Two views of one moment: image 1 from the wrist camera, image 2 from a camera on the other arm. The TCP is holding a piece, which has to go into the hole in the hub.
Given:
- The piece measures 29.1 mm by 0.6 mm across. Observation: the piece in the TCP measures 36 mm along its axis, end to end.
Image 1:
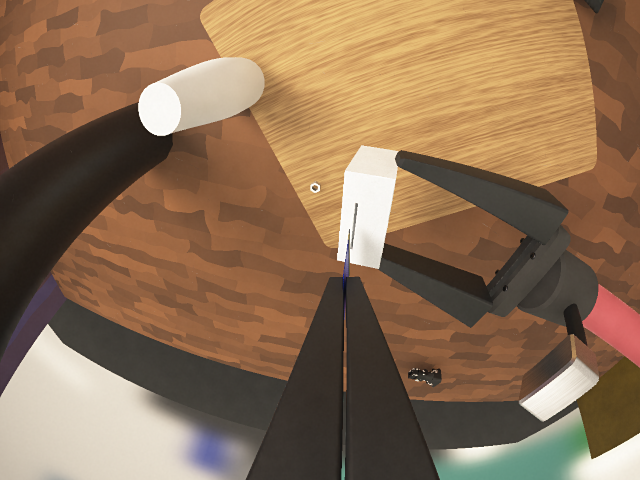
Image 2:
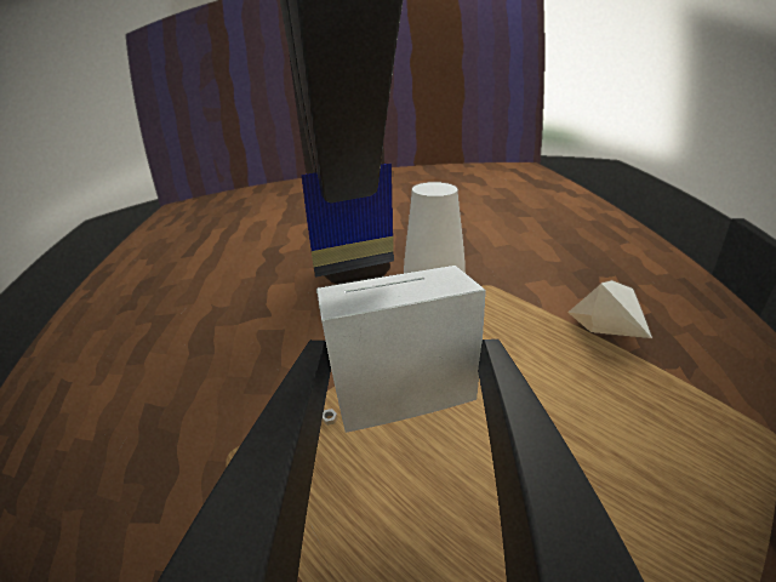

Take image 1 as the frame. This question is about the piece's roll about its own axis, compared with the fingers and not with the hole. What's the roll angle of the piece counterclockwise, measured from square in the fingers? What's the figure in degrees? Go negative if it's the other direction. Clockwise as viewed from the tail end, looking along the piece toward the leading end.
0
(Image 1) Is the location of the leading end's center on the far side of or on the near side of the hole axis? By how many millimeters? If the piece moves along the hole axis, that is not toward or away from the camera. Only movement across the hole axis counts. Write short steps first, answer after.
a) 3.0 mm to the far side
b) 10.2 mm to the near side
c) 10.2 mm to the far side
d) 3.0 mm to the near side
Image 1: leading end at (349, 251), hole at (353, 227)
Image 2: leading end at (355, 268), hole at (385, 284)
Let g be the gap along the axis, d the offset away from image 1's camera, and s the offset to the right in image 1
s ≈ 2.4 mm
In image 1 it looks 13.1 mm out along the axis: 0.54 g + 0.84 d - 0.01 s = 13.1
In image 2 it looks 6.6 mm out along the axis: 0.91 g - 0.01 d - 0.41 s = 6.6
Solving: g = 8.4 mm, d = 10.2 mm
Answer: c
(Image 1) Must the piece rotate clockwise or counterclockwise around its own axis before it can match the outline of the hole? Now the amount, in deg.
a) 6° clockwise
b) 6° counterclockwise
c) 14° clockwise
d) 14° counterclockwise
a
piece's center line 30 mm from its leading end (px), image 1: (345, 289)
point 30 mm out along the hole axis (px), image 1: (341, 260)
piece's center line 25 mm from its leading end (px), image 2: (349, 201)
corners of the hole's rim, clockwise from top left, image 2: (345, 290), (423, 277), (424, 278), (345, 292)
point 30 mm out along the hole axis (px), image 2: (378, 204)
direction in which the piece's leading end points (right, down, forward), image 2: [0.03, 0.84, 0.54]
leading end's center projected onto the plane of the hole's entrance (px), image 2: (357, 289)
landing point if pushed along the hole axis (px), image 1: (352, 243)
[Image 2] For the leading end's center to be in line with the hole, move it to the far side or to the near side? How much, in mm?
far side, 2.1 mm
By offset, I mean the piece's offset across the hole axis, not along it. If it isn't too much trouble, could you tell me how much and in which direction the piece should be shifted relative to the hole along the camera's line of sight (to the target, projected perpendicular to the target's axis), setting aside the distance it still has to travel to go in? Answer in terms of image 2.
2.1 mm away from the camera
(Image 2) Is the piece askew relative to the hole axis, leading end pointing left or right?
left
